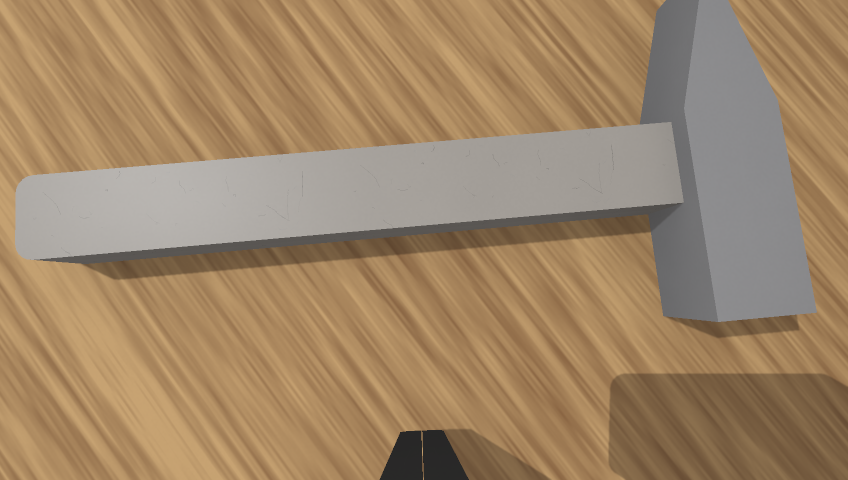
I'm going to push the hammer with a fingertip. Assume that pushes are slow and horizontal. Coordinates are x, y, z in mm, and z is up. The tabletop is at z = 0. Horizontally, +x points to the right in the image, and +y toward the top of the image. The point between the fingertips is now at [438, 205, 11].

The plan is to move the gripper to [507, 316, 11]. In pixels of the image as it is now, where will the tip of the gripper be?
[660, 42]

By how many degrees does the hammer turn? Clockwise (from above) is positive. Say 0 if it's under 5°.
67
